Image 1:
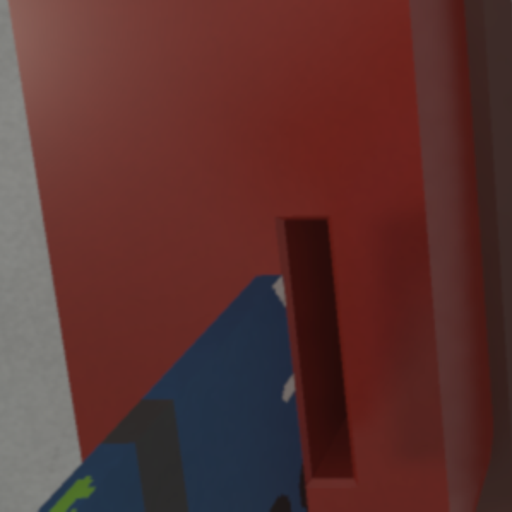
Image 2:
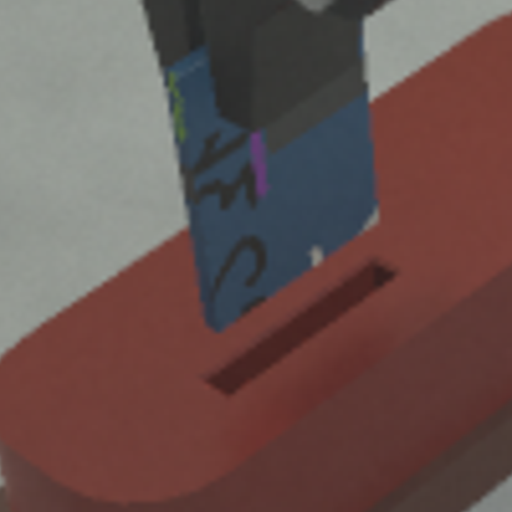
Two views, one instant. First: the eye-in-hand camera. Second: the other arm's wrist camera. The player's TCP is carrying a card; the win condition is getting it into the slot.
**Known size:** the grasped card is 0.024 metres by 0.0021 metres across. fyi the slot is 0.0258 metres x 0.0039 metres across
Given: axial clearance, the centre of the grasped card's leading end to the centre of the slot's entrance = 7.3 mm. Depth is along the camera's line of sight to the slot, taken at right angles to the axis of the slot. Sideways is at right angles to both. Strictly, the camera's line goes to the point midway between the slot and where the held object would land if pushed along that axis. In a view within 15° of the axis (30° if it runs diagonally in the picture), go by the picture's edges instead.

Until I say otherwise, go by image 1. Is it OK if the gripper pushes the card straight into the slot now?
Yes. It's lined up and straight, so push it straight in.
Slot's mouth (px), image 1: (317, 355)
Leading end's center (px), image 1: (285, 408)
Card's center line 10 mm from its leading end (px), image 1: (230, 490)
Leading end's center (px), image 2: (293, 273)
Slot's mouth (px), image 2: (302, 323)
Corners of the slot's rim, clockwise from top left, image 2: (204, 377), (372, 257), (397, 271), (228, 393)
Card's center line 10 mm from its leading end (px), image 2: (284, 198)
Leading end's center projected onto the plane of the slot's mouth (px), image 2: (299, 325)
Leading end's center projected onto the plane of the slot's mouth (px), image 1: (317, 359)
